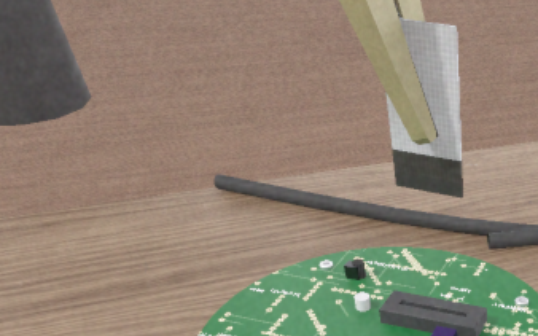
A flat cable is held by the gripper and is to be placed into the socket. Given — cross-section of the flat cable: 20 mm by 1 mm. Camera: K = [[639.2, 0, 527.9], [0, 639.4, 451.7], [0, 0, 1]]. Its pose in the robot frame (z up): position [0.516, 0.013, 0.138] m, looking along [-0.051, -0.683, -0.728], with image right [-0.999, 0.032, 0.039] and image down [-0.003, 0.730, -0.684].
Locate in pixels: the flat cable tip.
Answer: (429, 191)

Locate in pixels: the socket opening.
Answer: (433, 307)

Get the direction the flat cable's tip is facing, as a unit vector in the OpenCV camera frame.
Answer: [-0.04, 0.68, 0.73]

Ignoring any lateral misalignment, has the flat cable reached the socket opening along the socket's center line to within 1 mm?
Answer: No

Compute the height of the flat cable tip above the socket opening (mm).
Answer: 28.0

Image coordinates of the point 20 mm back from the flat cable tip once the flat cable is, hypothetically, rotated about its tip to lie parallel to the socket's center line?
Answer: (423, 114)

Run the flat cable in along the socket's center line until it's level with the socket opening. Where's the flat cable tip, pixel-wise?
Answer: (436, 279)

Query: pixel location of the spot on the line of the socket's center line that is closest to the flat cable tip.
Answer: (425, 217)

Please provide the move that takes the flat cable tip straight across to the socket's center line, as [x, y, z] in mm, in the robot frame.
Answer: [-0.2, 15.6, 0.0]

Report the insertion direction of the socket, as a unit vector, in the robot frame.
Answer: [0.00, 0.00, -1.00]

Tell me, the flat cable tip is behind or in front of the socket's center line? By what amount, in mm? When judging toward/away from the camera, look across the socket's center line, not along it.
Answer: 15.5 mm behind

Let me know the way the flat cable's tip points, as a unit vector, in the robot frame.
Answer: [0.00, 0.00, -1.00]
